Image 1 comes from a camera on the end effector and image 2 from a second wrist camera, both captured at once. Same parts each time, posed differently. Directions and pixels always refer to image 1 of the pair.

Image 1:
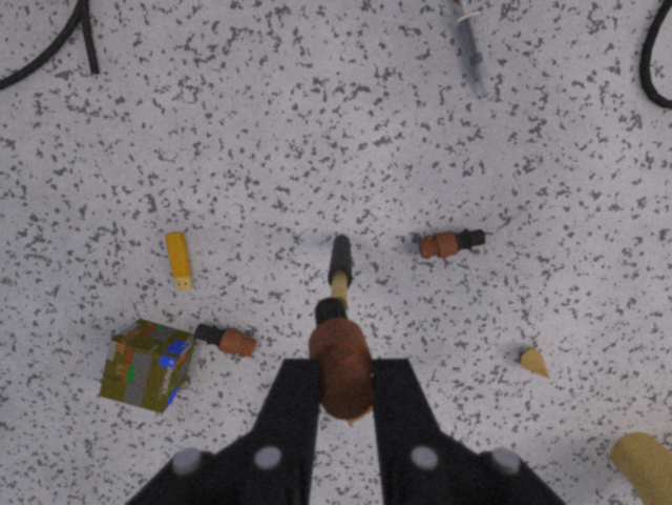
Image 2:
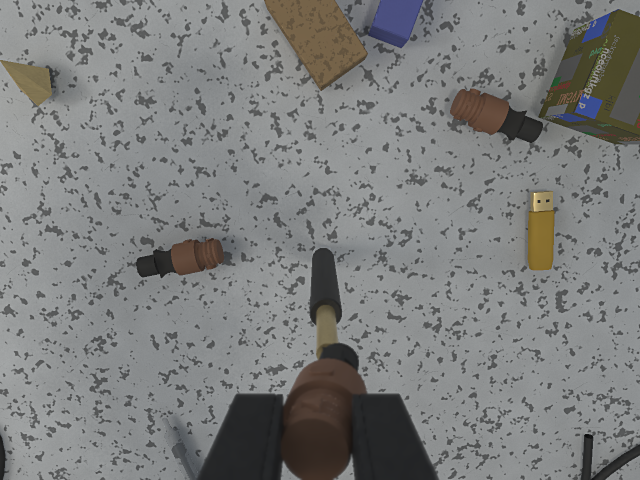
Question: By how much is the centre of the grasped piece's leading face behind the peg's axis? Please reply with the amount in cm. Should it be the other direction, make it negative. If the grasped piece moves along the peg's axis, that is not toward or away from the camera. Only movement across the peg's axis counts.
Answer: 0.04

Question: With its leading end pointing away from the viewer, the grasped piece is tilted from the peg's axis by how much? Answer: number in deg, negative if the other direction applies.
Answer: -4.7
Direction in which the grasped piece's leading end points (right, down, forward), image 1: [-0.15, -0.30, 0.94]

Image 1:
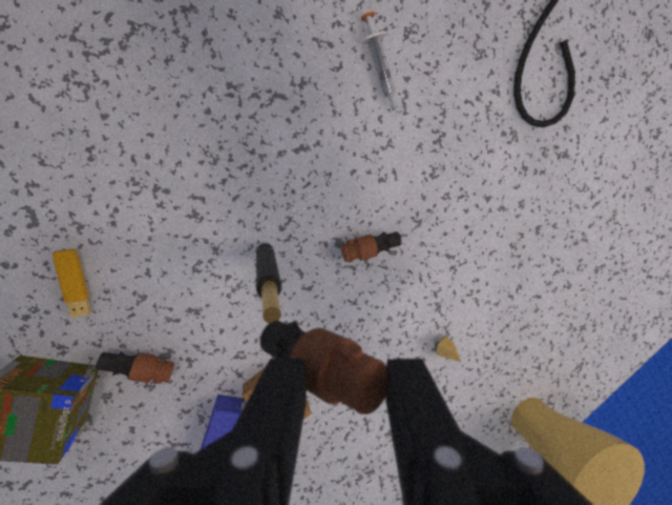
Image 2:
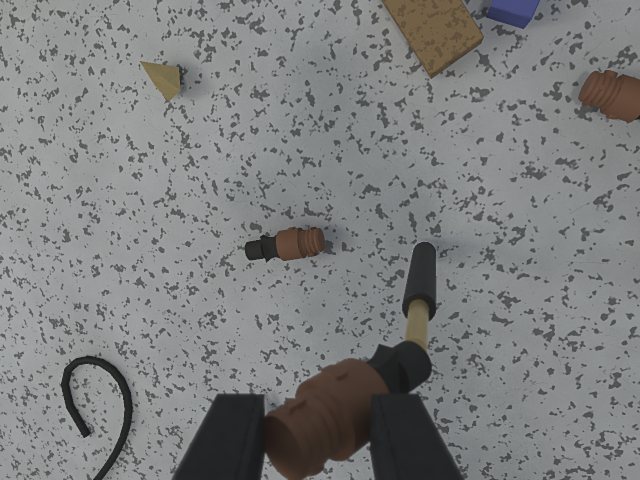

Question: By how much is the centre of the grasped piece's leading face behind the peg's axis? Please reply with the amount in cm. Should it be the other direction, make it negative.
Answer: 0.31

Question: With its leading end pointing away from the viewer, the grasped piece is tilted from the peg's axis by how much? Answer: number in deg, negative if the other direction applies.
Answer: 0.6
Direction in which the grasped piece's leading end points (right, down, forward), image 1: [-0.71, -0.10, 0.70]

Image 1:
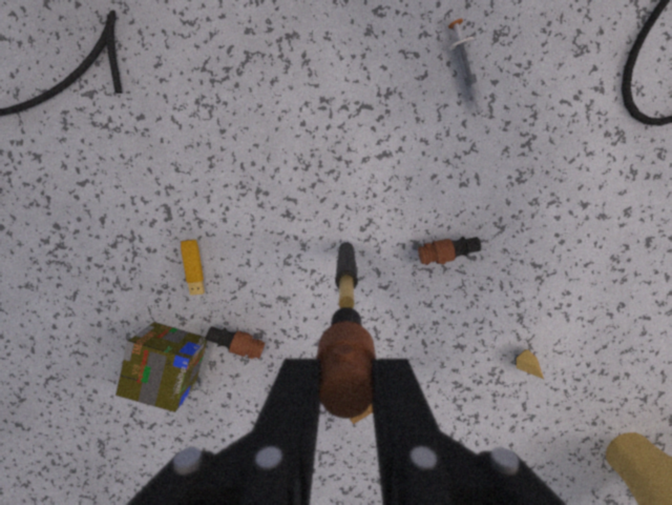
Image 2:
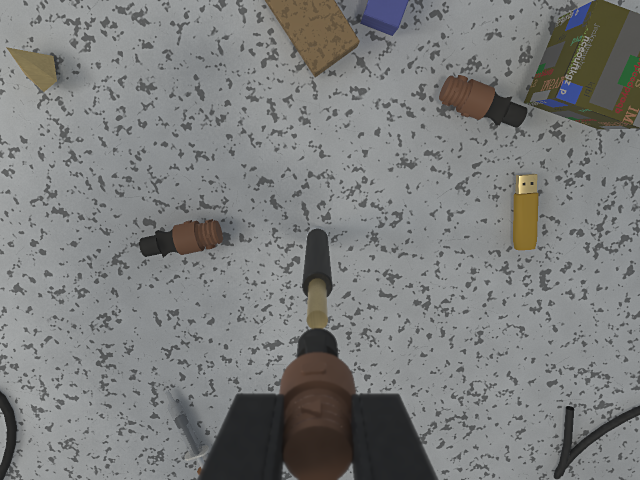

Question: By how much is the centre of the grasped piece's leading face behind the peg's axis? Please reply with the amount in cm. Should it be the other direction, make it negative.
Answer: 0.00

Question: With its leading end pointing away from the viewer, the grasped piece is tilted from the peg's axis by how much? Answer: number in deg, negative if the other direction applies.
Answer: 0.0
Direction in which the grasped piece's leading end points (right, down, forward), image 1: [0.00, -0.18, 0.98]

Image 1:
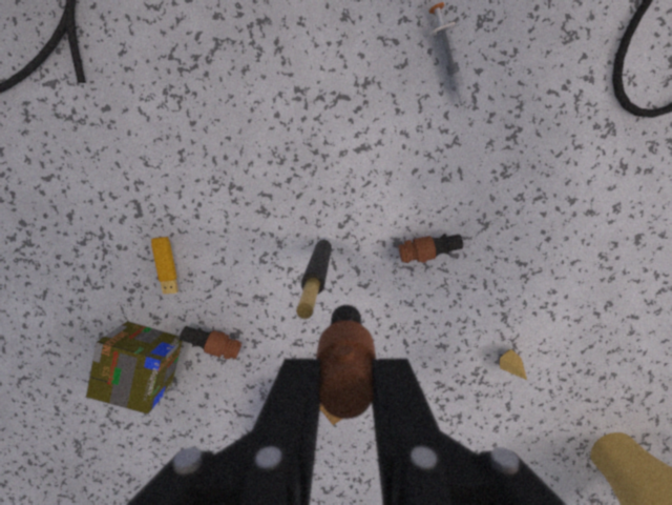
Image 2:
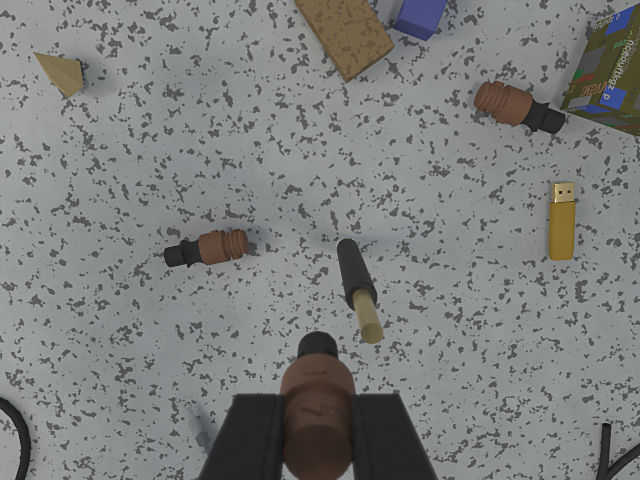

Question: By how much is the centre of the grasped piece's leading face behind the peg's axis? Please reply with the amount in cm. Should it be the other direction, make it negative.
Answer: -0.38

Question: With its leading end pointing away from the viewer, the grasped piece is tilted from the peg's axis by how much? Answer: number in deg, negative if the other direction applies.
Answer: 0.0
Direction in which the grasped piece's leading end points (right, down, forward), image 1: [0.00, -0.21, 0.98]

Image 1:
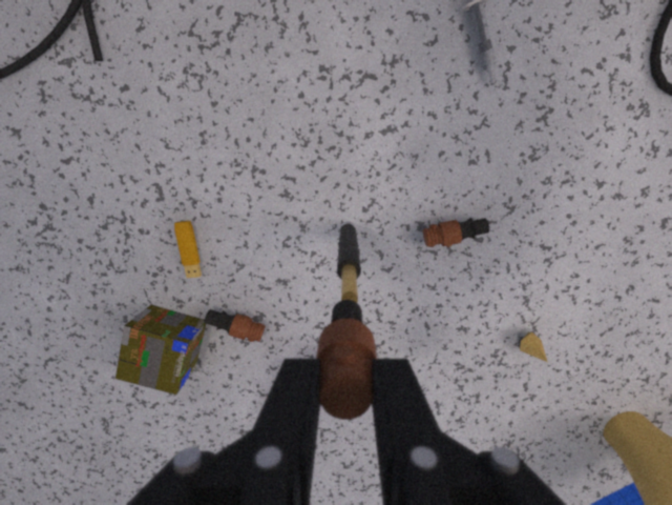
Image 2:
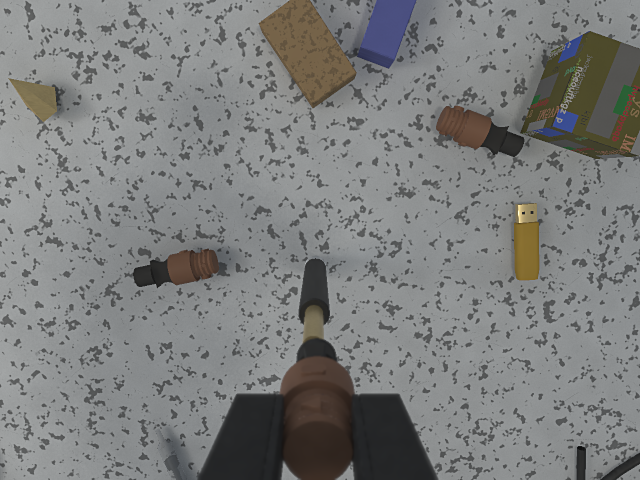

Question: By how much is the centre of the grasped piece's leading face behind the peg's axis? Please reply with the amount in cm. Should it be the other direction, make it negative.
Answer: 0.10

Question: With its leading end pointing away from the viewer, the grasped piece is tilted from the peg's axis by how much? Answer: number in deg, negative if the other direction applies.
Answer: 0.0
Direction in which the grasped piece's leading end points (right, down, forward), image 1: [0.01, -0.27, 0.96]

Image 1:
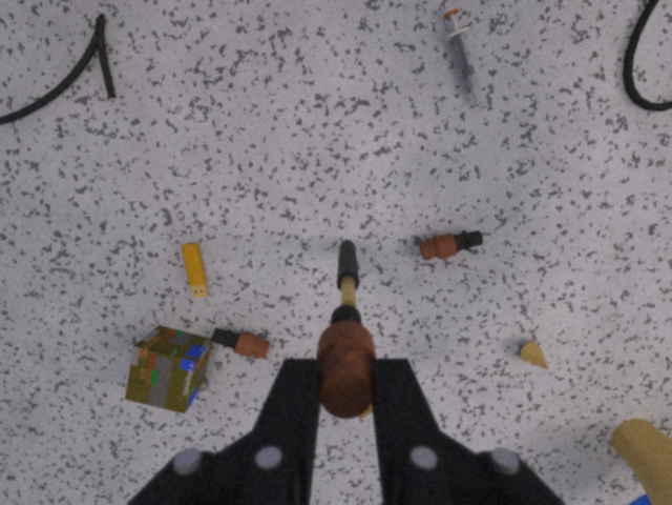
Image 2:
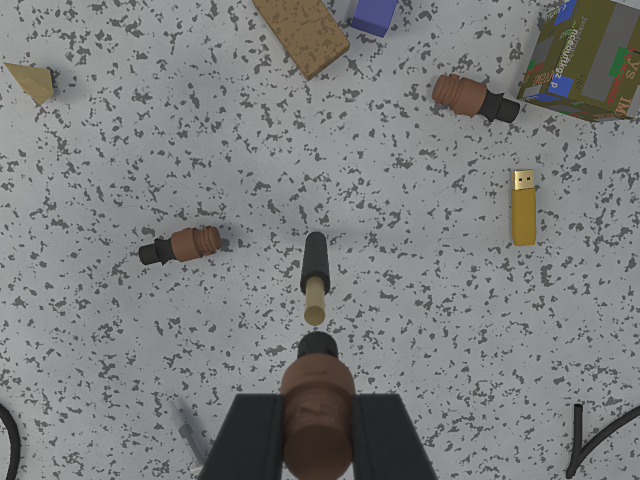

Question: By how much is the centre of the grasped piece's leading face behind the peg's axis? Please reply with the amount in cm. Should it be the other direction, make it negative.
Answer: -0.36

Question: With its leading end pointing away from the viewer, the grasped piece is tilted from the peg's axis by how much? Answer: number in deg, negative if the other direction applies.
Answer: 0.0
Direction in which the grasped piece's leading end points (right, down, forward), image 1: [0.00, -0.21, 0.98]
